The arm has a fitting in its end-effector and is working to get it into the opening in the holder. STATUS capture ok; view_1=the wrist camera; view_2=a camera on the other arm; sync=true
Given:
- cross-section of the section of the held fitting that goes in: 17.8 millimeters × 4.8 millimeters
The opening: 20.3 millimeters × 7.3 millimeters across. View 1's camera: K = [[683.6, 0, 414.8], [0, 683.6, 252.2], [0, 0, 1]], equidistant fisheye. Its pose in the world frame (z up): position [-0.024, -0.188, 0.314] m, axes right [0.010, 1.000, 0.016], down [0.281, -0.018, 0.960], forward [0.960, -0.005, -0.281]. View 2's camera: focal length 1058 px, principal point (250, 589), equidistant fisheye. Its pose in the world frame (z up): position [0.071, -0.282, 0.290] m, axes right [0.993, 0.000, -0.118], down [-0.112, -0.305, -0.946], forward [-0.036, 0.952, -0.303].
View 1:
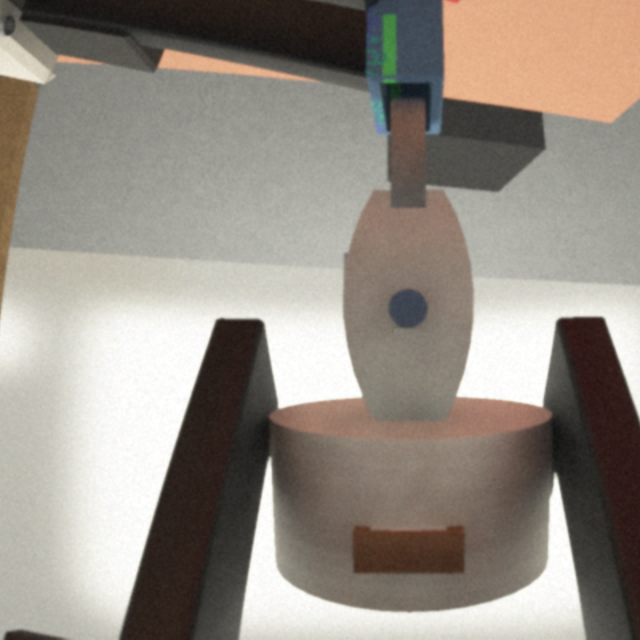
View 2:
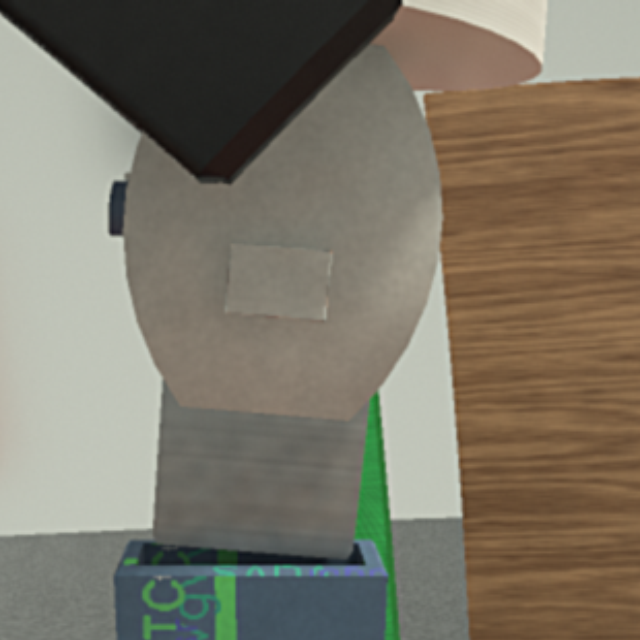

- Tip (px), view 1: (408, 114)
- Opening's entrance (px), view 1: (407, 109)
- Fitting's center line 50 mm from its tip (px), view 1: (410, 448)
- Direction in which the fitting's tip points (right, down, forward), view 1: [-0.01, -1.00, 0.08]
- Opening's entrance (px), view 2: (250, 554)
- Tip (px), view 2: (251, 544)
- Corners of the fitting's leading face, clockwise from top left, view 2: (161, 530), (342, 545), (346, 559), (156, 544)
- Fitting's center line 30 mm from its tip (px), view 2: (281, 210)
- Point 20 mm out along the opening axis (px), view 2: (250, 333)
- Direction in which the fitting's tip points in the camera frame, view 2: [-0.08, 0.95, 0.31]
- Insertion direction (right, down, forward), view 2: [0.00, 0.95, 0.31]
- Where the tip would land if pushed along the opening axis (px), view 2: (251, 553)
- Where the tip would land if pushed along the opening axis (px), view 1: (408, 109)

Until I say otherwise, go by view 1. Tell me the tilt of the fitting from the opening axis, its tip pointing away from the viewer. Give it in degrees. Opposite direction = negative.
-5

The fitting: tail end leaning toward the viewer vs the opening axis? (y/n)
No

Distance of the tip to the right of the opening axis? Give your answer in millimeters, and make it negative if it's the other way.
0
